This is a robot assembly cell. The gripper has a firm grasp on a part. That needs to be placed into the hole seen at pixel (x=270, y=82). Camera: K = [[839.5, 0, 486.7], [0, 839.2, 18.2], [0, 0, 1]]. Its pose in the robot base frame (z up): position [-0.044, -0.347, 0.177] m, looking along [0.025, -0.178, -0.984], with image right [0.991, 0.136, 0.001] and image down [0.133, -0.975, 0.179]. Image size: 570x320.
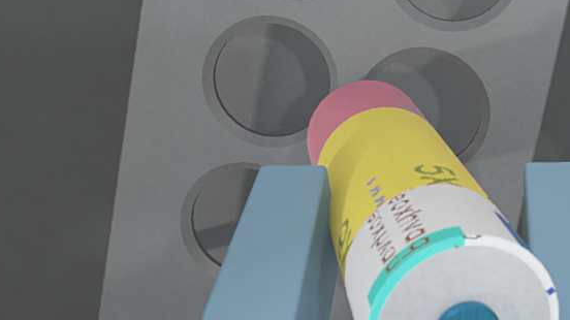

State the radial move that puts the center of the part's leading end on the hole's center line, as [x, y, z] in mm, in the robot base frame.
[-18.7, 6.8, 0.0]
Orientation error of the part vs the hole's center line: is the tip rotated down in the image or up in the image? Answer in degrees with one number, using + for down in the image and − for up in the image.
1
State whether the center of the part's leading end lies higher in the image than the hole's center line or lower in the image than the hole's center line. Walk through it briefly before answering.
Tip at [365, 135], hole at [270, 82]
Gap along the axis ≈ 2.9 mm
Pushed straight in, it lands at [367, 130]
Its miss has a component of 48.5 px down in the image
Scale that way ≈ 5.23 px/mm
Offset = 48.5 / 5.23 = 9.3 mm
Answer: Lower
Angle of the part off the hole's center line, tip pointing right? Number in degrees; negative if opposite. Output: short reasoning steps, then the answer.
Tip at [365, 135]
50 mm back along its center line: [424, 251]
If it were straight, that would be at [308, 263]
The difference has a component of 113.9 px right
At about 8.01 px/mm, that's 113.9 / 8.01 = 14.2 mm
Its rear end leans asin(14.2 / 50) = 16° that way, so its tip points left
Answer: -16
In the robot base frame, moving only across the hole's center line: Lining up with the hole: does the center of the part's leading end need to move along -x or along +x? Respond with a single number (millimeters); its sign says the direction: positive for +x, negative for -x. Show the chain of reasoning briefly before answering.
Move right ≈ -17.6 mm, along [0.99, 0.14, 0.00]
Move down in the image ≈ -9.3 mm, along [0.14, -0.99, 0.00]
x: -17.6 × 0.99 + -9.3 × 0.14 = -18.7 mm
Answer: -18.7
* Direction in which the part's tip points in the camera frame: [-0.28, -0.16, 0.95]
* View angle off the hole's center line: 20°
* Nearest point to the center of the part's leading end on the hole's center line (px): [266, 86]
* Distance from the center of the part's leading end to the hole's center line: 19.9 mm
